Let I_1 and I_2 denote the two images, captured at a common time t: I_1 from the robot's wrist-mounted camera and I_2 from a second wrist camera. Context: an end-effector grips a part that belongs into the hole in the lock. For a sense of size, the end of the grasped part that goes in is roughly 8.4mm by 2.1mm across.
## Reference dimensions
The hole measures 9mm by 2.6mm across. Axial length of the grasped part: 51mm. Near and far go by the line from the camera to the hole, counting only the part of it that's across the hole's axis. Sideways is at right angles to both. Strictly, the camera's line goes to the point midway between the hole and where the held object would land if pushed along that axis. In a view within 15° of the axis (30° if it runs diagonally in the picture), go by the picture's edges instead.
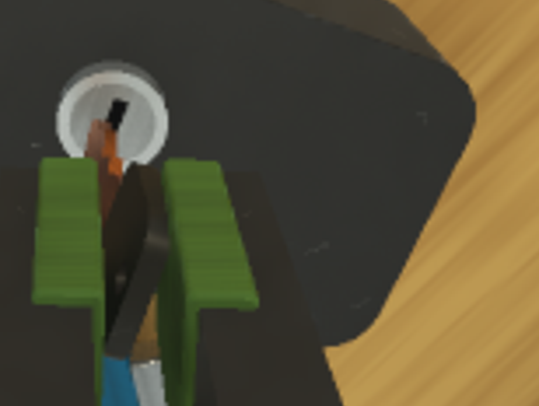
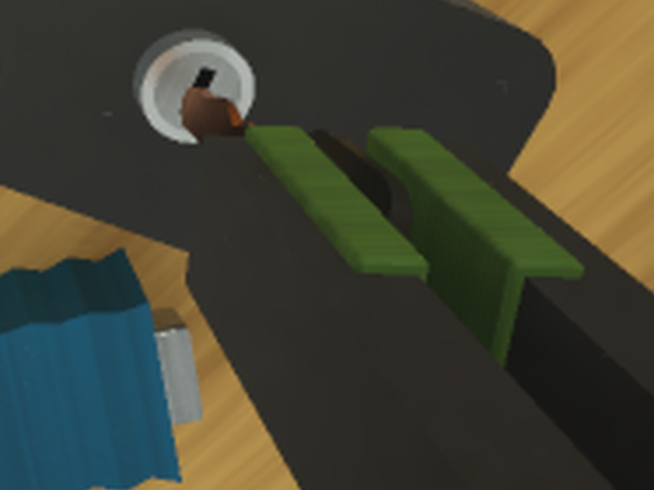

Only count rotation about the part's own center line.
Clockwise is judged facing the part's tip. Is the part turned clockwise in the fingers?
No
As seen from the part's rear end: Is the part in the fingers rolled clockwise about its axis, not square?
Yes
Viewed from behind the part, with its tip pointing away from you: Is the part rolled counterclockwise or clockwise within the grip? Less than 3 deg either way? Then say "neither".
Clockwise
